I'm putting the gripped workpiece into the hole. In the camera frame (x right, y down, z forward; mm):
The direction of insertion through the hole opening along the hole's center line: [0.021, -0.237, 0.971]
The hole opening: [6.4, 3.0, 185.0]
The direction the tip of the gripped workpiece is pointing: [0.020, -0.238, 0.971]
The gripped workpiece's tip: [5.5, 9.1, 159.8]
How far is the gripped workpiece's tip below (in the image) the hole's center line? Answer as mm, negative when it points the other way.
0
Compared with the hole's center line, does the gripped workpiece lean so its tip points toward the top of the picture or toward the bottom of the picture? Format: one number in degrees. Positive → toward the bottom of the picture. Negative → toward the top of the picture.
0
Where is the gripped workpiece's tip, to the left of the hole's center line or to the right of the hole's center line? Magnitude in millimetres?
0 mm
